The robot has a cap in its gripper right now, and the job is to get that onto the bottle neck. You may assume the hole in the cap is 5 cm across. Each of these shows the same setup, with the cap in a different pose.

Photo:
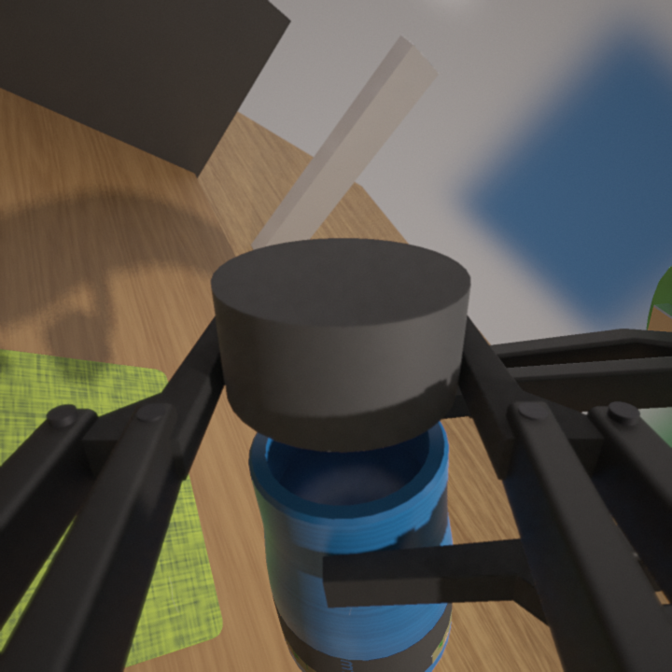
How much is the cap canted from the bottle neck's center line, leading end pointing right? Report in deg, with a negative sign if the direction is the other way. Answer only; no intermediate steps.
-5

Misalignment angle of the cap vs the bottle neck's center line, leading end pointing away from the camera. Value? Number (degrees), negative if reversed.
-2

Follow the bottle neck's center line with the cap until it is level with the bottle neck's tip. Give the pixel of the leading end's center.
(346, 429)

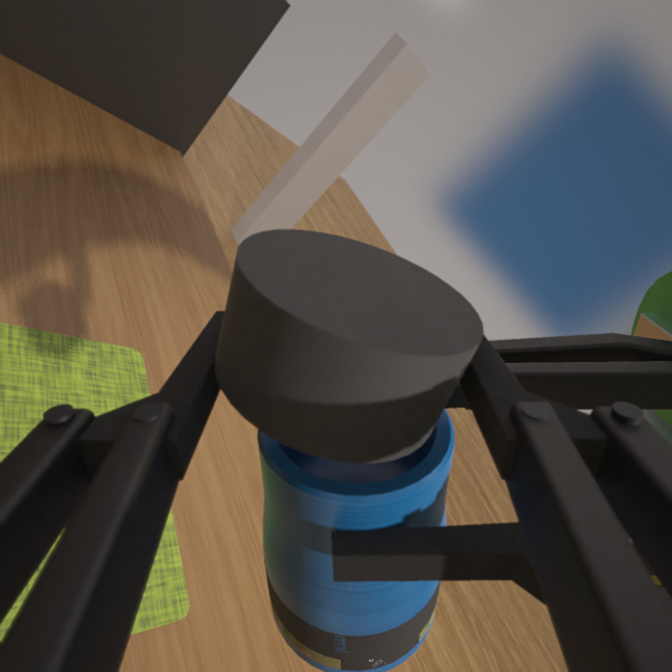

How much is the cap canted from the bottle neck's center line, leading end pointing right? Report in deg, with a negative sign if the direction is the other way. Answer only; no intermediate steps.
-18

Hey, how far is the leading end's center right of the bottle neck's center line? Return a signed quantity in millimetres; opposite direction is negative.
-6.6

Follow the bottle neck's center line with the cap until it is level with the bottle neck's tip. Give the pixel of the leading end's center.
(329, 420)

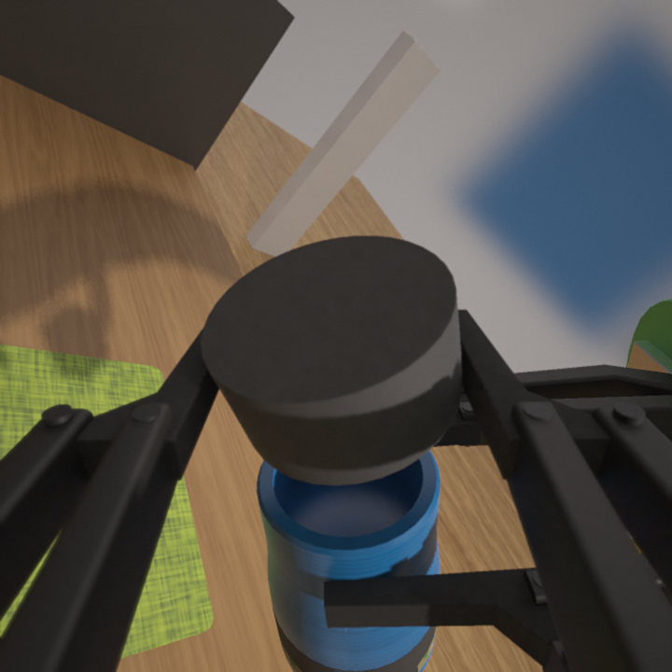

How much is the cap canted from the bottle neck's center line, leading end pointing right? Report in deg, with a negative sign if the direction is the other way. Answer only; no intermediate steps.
10

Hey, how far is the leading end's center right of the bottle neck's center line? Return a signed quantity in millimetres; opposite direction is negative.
1.9

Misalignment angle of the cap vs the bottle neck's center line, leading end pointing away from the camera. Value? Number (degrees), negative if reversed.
10

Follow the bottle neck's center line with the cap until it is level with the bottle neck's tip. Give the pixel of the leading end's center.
(353, 464)

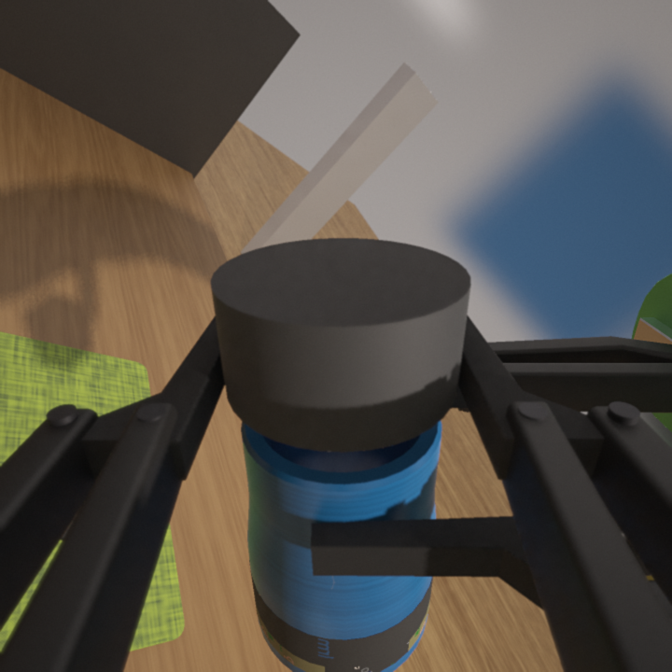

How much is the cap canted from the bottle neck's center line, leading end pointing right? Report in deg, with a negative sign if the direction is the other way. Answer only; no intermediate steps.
0

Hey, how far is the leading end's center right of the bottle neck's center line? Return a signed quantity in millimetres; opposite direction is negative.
0.0

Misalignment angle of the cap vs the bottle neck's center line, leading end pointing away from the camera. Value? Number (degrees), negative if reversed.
0

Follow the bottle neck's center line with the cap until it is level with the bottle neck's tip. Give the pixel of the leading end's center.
(341, 413)

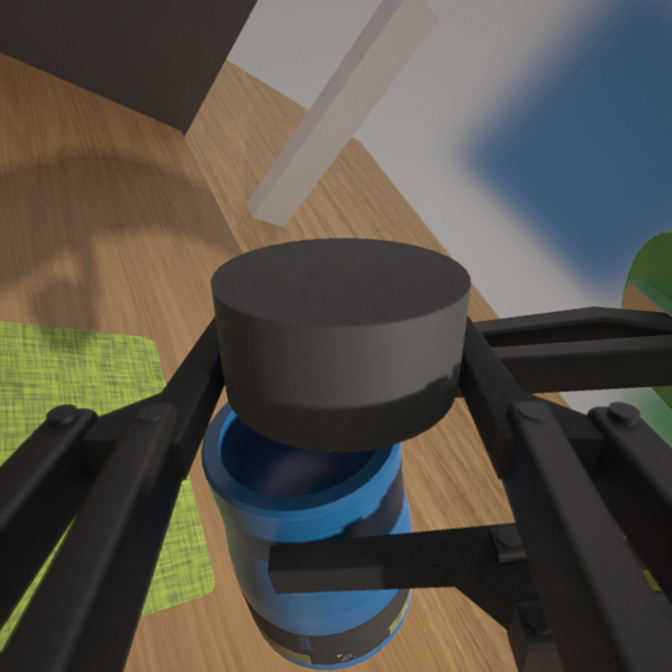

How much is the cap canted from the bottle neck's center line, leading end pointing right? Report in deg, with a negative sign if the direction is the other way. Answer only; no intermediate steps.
-6

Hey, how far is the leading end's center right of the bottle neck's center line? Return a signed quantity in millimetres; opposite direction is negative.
11.7

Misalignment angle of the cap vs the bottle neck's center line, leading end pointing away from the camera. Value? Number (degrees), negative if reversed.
-6

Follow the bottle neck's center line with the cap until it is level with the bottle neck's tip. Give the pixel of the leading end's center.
(345, 412)

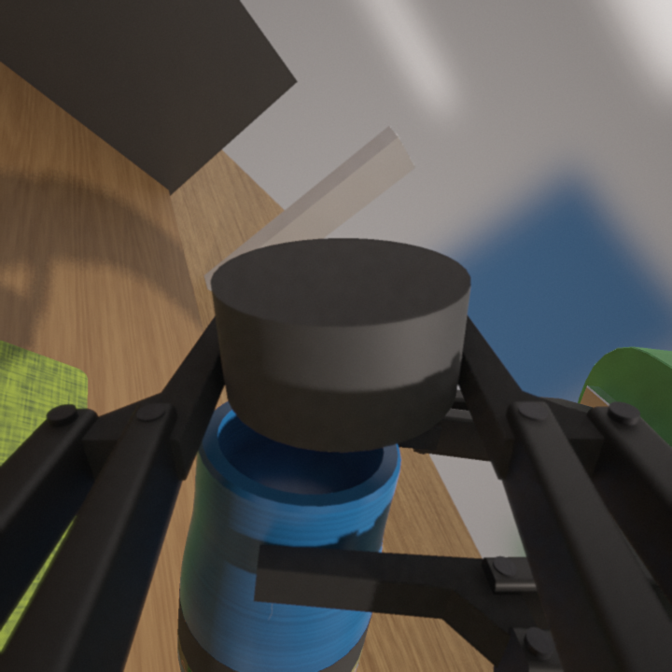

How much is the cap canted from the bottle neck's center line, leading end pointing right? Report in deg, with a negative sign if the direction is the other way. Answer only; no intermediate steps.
9

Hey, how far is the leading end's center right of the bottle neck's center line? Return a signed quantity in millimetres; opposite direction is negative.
6.7

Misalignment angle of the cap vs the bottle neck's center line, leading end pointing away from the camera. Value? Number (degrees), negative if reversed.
6

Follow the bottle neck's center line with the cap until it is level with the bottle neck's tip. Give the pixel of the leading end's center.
(330, 433)

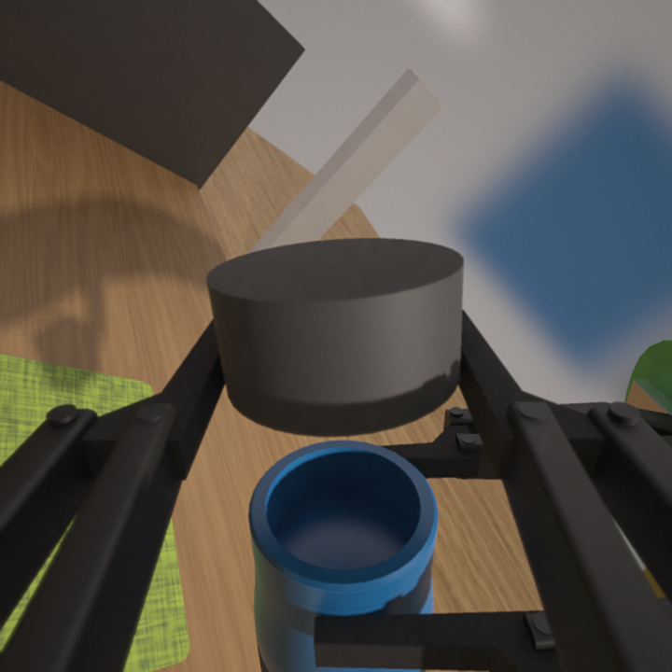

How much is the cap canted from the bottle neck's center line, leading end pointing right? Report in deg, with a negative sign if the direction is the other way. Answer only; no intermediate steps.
4

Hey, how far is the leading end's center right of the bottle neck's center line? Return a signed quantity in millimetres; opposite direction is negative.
-0.1

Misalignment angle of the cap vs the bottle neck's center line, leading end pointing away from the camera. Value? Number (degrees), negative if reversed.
-5

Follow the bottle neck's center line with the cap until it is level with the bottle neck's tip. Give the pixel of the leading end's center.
(342, 485)

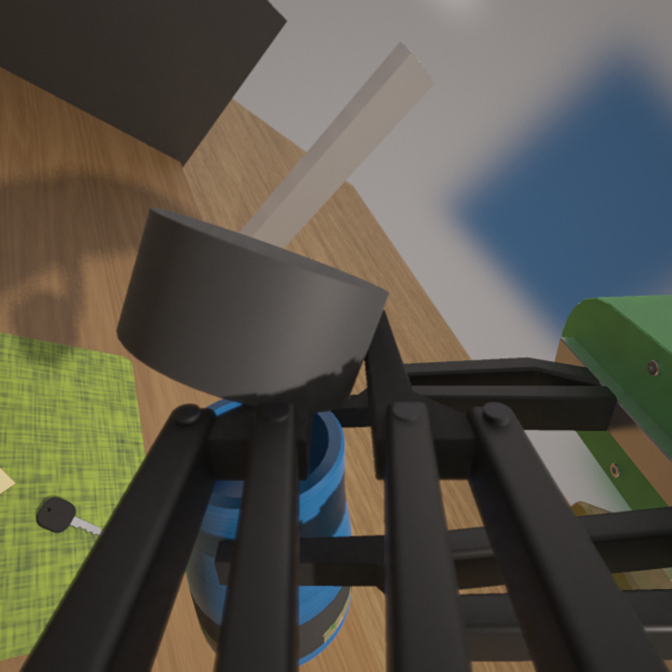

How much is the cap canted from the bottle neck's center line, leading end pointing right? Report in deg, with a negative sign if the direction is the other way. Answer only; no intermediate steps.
-24

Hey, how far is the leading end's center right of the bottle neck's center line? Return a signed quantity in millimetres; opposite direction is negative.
-1.5

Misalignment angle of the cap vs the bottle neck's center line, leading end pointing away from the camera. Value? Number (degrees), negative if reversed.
-13

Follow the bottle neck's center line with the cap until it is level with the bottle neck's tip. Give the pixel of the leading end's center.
(254, 460)
